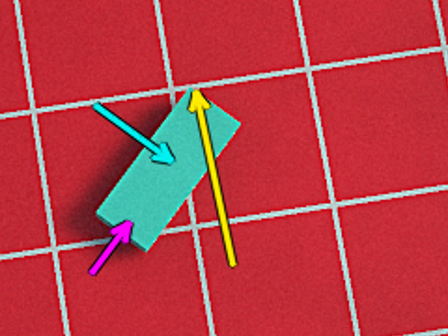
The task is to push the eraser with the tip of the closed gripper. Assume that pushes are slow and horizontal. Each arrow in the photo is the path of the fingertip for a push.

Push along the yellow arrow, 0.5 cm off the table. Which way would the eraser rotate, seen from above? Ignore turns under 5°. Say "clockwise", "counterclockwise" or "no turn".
counterclockwise
